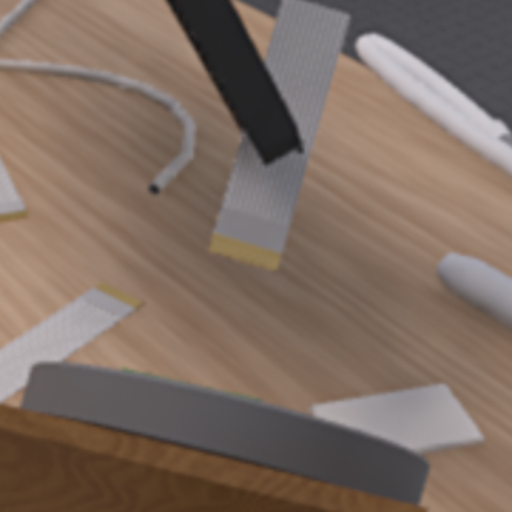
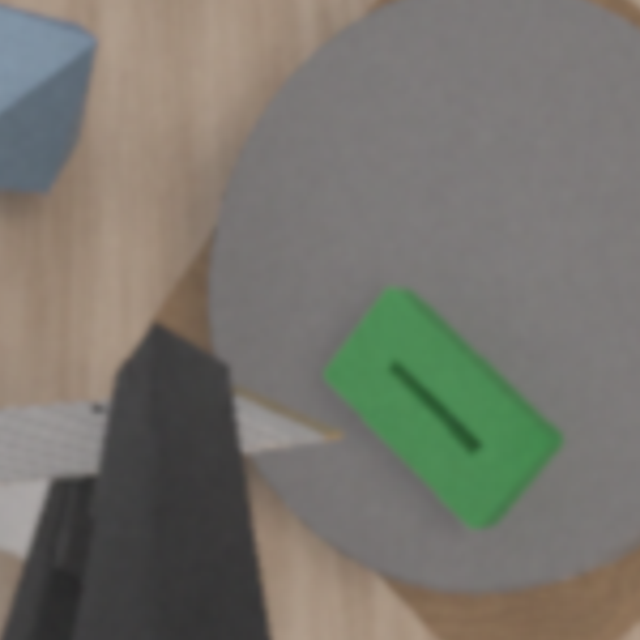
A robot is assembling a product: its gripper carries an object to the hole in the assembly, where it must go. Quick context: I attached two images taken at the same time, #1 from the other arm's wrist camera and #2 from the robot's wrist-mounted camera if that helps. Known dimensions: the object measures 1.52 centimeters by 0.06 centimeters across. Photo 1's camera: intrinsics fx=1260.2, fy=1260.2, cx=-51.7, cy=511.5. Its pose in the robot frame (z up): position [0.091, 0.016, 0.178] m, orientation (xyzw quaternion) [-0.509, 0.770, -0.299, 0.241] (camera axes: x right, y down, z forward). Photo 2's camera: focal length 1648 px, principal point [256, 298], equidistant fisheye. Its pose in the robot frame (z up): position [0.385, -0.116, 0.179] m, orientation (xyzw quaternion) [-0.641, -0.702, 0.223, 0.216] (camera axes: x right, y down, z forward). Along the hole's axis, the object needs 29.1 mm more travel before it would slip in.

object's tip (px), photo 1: [242, 260]
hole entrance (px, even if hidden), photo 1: [195, 388]
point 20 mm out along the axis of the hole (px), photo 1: [220, 298]
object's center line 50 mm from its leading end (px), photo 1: [306, 41]
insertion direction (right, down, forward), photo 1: [-0.26, 0.97, 0.04]
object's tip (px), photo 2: [290, 411]
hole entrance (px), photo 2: [432, 406]
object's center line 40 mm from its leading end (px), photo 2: [45, 440]
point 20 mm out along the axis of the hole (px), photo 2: [353, 408]
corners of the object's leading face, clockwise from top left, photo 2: [241, 386], [344, 432], [343, 437], [239, 391]
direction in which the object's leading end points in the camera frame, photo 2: [0.60, -0.01, 0.80]
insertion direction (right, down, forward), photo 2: [0.55, 0.05, 0.83]
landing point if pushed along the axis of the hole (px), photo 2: [412, 409]
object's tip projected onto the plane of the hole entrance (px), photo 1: [206, 392]

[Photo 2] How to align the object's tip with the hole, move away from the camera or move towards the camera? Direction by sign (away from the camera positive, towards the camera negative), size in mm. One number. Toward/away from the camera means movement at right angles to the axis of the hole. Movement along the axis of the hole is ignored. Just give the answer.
-3.0

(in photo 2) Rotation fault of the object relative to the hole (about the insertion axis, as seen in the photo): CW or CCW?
CCW

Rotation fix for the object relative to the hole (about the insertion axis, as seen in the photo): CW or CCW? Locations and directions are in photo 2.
CW

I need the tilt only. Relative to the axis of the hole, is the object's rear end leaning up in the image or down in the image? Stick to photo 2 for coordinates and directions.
down

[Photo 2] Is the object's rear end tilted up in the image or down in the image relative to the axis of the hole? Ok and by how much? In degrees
down, 4 degrees

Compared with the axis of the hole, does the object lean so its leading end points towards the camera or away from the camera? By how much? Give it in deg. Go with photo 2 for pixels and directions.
towards, 3 degrees

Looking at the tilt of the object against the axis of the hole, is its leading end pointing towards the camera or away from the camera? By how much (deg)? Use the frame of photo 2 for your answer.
towards, 3 degrees

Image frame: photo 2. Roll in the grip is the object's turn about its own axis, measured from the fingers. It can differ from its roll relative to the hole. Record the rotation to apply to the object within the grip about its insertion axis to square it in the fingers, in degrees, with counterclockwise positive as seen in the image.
-21°

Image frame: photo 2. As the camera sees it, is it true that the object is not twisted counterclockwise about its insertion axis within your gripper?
No

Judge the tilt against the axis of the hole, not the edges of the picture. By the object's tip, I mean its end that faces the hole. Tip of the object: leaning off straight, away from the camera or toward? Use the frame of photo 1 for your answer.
Toward

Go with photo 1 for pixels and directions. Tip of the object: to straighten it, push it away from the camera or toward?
Away
